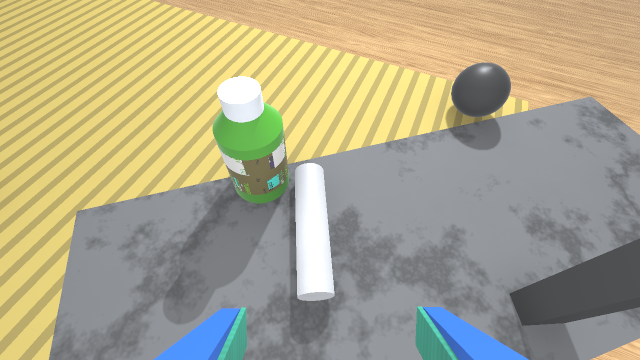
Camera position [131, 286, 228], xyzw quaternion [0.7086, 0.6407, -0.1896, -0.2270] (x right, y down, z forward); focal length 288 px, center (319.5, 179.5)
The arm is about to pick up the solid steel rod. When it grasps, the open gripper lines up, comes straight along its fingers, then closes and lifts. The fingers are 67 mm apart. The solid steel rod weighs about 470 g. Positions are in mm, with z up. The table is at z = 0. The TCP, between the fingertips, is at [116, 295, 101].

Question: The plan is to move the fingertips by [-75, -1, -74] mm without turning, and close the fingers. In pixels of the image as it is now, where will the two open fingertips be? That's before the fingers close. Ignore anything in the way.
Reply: [267, 230] and [356, 230]

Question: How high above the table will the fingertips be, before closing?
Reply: 27 mm

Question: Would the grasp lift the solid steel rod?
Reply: No
